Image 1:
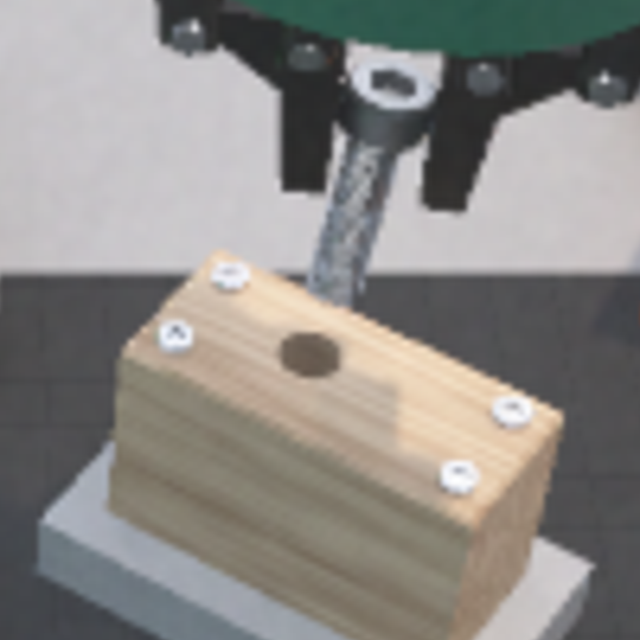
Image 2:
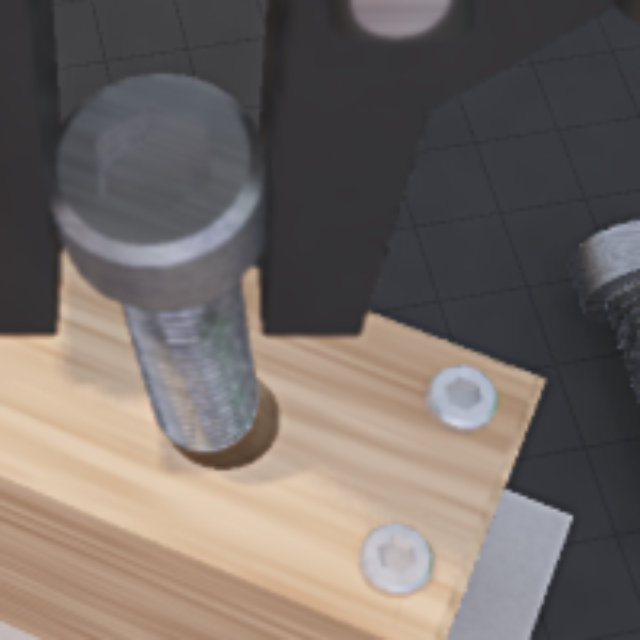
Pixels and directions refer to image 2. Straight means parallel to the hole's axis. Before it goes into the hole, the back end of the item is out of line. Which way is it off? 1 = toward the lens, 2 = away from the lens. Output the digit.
1
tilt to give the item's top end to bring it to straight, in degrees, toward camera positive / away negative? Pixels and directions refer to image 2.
-6°
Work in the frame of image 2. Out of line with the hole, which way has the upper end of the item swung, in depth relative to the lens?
Toward the lens
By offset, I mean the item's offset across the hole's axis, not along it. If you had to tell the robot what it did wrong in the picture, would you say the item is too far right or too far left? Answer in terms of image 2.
I'd say it's too far left.
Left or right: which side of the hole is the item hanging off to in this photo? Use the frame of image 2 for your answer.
left
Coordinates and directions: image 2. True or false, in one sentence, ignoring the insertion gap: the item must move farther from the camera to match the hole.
True, it must move farther from the camera.
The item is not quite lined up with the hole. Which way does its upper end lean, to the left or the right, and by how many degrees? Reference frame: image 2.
To the left, 6°
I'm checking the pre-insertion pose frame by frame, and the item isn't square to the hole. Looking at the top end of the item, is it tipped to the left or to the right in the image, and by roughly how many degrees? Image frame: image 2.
To the left, about 6°
